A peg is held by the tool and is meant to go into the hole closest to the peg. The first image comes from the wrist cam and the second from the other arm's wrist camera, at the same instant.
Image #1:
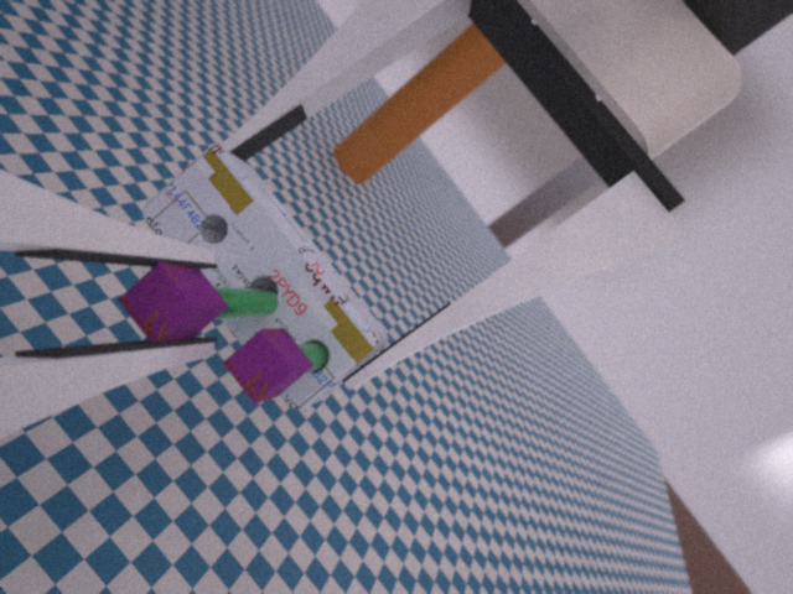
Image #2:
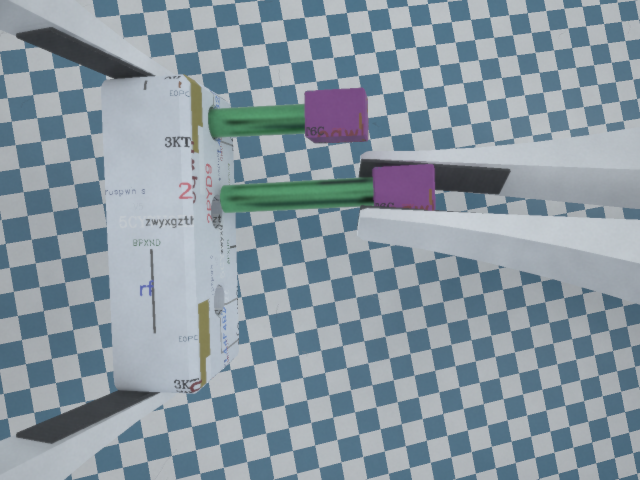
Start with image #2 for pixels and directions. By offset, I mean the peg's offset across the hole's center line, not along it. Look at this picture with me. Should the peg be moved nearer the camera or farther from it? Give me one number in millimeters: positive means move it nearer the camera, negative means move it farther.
+1.0 mm
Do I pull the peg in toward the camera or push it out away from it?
Pull it in toward the camera, 1.0 mm.
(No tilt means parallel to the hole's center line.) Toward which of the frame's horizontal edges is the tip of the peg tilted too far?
Toward the bottom edge
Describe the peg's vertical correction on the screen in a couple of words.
Move it down
